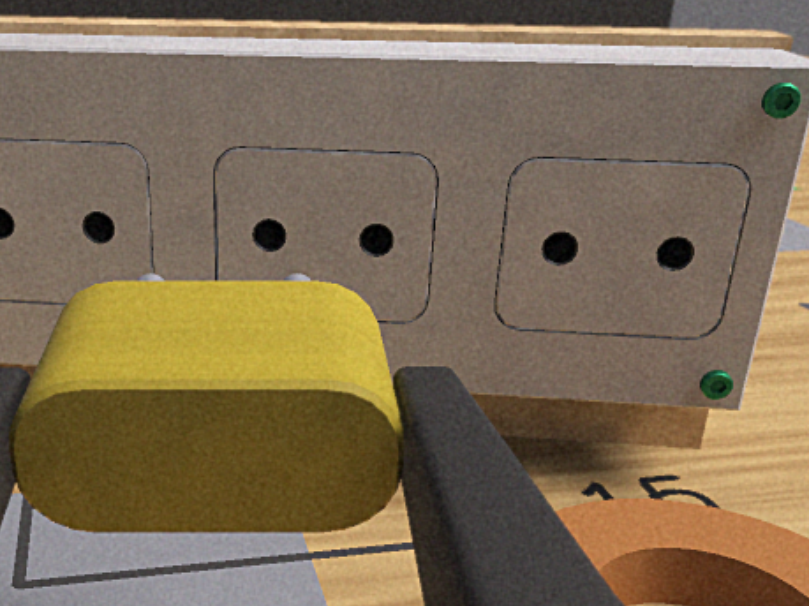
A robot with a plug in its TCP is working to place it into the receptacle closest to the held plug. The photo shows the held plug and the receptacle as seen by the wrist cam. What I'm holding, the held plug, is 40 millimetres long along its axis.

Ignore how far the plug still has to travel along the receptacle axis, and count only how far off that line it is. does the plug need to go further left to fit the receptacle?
no

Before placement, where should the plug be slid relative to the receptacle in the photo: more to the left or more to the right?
It should be slid more to the right.

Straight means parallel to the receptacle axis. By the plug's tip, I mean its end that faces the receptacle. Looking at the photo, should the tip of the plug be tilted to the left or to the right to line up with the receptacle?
To the right.

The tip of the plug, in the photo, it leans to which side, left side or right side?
left

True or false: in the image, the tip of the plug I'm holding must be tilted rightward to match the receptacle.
True

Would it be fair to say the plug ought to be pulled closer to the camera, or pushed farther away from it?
pushed

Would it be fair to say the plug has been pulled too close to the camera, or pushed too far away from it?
pulled

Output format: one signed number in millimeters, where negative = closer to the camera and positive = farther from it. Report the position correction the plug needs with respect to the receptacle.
3.6
